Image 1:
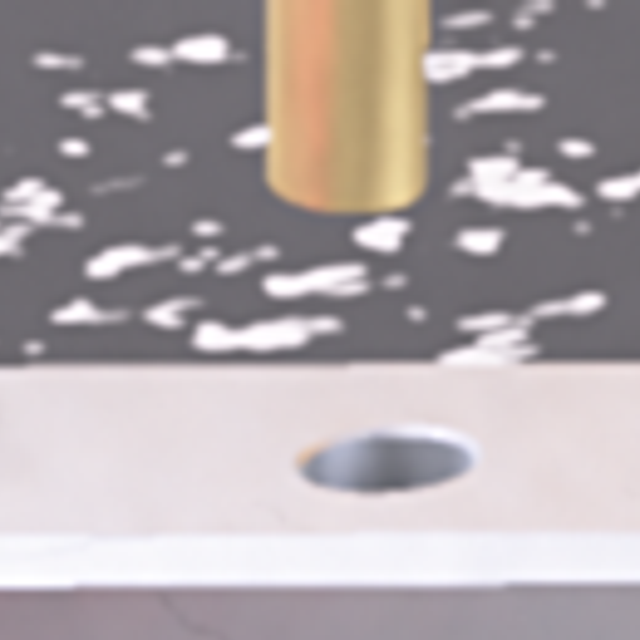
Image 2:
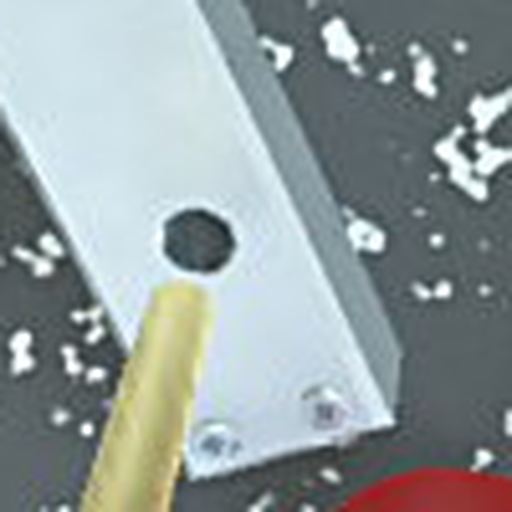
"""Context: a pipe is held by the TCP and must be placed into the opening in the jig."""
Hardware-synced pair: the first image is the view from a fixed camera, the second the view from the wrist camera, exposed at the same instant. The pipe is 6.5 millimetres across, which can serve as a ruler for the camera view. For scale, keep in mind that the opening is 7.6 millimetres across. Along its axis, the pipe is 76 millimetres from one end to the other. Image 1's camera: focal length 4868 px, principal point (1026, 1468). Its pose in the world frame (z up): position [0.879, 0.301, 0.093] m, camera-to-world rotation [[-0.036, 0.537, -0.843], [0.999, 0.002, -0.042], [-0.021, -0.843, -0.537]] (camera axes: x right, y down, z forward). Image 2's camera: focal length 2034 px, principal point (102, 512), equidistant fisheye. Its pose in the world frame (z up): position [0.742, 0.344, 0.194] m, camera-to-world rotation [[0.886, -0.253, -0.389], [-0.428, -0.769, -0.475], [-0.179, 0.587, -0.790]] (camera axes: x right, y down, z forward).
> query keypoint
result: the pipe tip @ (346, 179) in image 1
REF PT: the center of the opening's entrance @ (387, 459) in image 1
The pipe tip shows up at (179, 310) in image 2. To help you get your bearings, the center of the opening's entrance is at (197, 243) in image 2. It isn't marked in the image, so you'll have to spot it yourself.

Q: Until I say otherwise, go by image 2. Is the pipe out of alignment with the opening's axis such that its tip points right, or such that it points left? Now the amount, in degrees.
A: 0°

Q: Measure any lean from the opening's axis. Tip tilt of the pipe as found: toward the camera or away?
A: As found, the tip is tilted 9° away from the camera.

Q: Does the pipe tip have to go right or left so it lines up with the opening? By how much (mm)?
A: 0.2 mm left

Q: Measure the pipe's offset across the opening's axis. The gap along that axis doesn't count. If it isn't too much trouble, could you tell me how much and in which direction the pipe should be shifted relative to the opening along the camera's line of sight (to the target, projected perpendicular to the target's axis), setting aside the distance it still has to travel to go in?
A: 0.7 mm toward the camera

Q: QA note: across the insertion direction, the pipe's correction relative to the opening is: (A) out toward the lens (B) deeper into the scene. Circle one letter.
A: A
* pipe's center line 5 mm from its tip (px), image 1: (347, 66)
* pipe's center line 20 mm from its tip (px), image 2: (155, 397)
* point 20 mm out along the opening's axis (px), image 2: (166, 346)
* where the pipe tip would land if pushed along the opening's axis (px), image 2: (197, 249)
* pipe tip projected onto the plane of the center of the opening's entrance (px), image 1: (373, 457)
